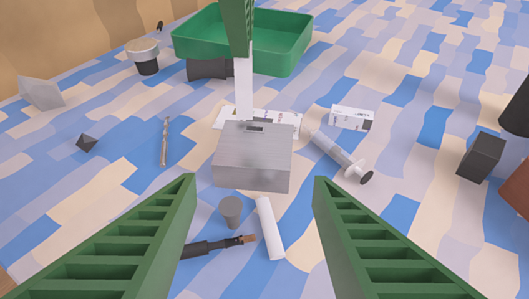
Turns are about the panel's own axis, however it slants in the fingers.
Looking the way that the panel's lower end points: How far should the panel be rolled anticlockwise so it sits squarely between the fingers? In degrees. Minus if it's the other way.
-9
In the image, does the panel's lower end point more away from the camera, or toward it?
away
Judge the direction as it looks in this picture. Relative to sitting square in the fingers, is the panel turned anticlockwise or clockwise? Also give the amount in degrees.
anticlockwise, 9°
